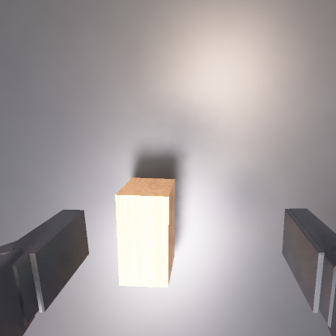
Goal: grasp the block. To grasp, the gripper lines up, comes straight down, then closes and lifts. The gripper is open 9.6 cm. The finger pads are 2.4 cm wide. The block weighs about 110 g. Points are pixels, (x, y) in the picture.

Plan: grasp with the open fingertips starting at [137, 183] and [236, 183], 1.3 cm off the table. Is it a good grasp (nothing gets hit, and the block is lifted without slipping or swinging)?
No.
